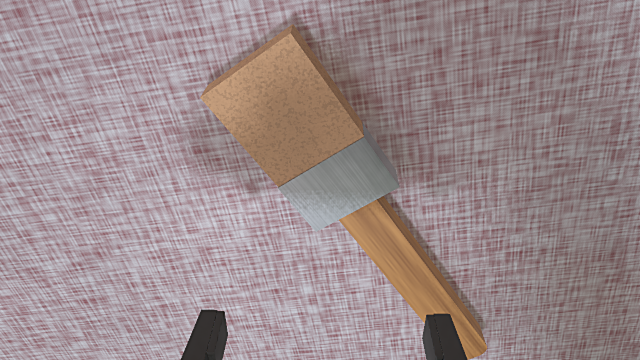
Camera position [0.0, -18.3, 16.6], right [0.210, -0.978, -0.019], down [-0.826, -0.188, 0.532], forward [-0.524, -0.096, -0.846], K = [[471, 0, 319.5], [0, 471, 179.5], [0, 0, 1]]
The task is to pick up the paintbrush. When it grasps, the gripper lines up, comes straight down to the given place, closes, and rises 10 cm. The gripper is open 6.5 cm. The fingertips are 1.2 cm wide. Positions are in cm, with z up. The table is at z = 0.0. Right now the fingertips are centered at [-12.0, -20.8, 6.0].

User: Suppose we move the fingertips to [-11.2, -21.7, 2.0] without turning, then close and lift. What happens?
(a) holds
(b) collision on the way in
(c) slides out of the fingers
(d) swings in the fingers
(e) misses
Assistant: e
